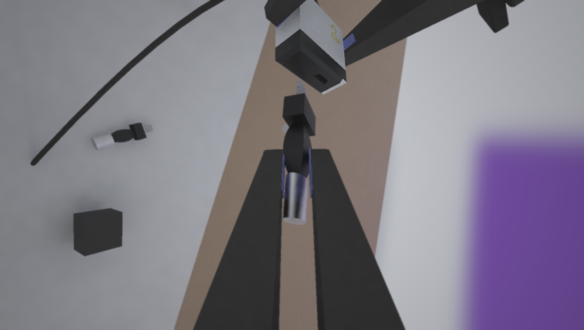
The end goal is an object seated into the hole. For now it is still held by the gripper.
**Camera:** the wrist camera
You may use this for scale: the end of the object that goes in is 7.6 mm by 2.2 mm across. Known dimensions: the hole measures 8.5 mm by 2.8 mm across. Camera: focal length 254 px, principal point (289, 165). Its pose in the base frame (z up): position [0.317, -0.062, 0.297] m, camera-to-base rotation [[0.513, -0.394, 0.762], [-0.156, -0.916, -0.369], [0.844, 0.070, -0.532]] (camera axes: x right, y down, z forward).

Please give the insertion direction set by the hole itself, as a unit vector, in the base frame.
[0.62, 0.75, -0.24]
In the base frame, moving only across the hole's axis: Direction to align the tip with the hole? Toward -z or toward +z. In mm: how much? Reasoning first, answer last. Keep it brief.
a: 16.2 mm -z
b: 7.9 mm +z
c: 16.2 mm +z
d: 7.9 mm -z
Move to the right ≈ 8.7 mm, along [0.45, -0.09, 0.89]
Move away from the viewer ≈ -0.4 mm, along [0.64, -0.66, -0.39]
z: 8.7 × 0.89 + -0.4 × -0.39 = 7.9 mm
Answer: b
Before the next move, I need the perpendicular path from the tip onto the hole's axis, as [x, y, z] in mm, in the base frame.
[3.7, -0.5, 7.9]
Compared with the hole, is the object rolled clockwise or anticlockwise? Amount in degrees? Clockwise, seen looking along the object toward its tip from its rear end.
clockwise, 24 deg
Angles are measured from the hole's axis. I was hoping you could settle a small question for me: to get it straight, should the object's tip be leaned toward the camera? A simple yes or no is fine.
Yes
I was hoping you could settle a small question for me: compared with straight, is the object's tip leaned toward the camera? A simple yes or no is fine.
No
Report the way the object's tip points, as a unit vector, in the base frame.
[0.69, 0.69, -0.22]
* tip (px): (301, 86)
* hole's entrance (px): (321, 78)
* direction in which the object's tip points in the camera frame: [0.06, -0.92, 0.39]
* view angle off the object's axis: 50 deg
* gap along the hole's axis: 2.8 mm
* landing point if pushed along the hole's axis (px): (301, 80)
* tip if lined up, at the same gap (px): (321, 84)
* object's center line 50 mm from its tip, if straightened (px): (304, 197)
